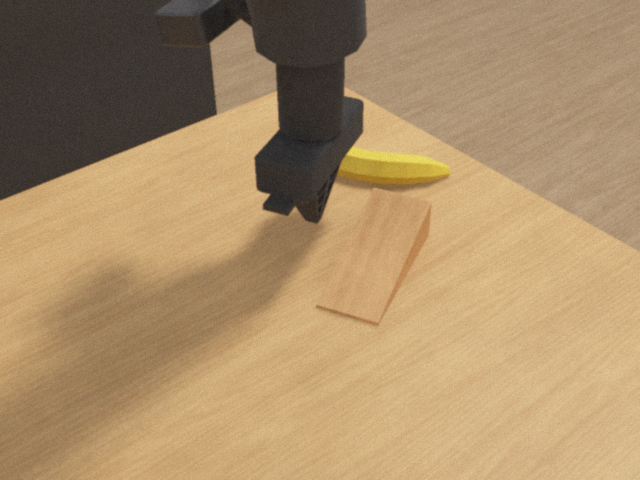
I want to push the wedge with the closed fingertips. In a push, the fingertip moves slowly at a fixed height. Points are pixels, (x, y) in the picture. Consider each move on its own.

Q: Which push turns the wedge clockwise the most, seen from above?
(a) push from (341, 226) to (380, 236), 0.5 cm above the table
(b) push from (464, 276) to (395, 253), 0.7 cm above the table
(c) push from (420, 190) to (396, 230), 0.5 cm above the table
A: (a)

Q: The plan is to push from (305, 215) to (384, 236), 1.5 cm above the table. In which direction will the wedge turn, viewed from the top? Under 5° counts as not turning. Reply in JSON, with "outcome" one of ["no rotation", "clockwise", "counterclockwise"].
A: {"outcome": "clockwise"}

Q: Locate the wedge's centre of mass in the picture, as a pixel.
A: (383, 246)

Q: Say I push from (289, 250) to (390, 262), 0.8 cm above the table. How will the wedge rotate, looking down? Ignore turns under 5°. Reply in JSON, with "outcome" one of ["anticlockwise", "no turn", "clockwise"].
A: {"outcome": "anticlockwise"}

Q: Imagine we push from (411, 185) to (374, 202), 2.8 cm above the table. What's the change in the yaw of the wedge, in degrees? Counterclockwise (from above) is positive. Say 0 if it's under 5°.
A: 12

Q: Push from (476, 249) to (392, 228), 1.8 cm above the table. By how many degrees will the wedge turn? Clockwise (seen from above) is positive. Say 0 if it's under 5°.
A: -21

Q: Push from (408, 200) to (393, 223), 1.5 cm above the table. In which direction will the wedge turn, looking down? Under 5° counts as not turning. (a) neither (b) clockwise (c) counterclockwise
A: a

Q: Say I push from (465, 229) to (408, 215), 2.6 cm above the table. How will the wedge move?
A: It slides, and turns counterclockwise by about 15° (seen from above).
